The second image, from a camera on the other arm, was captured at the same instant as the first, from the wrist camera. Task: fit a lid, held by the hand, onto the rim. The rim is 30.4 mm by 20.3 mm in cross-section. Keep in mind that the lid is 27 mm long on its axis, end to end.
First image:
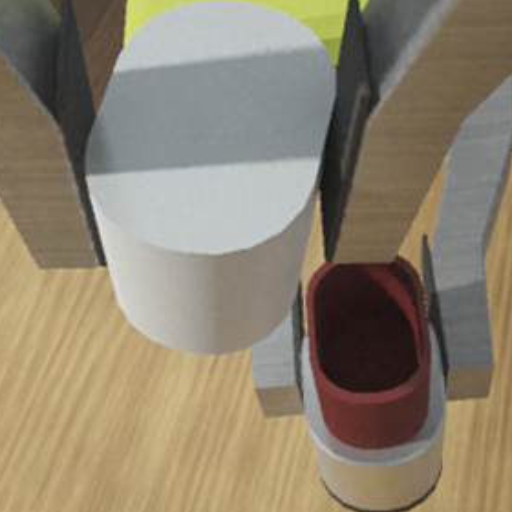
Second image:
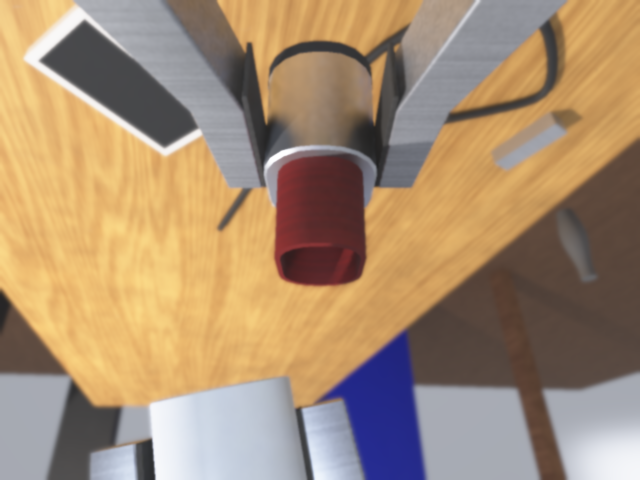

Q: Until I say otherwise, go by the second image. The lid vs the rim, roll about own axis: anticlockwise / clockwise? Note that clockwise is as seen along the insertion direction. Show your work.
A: Across its leading end, its midline runs from (153, 403) to (283, 377)
Matched to the rim, that would run from (156, 403) to (283, 376)
So it's rolled about 15° clockwise
Answer: clockwise

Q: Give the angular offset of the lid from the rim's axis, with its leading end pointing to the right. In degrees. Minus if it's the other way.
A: -12

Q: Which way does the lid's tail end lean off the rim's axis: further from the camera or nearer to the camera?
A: further

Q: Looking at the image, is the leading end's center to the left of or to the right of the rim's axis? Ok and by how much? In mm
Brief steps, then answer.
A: Leading end at (220, 389), rim at (320, 267)
Gap along the axis ≈ 26.9 mm
Pushed straight on, it lands at (230, 266)
Its miss has a component of 89.7 px to the left
Scale that way ≈ 4.37 px/mm
Offset = 89.7 / 4.37 = 20.5 mm
Answer: left, 20.5 mm

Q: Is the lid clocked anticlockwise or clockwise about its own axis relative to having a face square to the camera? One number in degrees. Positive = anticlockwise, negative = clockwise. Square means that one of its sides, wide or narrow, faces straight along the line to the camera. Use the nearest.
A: -3

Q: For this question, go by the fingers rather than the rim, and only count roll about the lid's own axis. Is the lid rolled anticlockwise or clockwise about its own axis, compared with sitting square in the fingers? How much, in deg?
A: clockwise, 15°
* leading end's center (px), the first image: (215, 241)
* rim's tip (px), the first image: (366, 322)
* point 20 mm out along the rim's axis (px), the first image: (360, 254)
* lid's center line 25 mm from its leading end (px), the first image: (213, 128)
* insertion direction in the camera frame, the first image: [0.20, 0.45, 0.87]
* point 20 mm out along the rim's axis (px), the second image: (320, 356)
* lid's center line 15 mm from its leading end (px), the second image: (230, 468)
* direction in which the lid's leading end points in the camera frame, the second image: [-0.19, -0.94, 0.30]
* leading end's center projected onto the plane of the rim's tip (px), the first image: (247, 332)
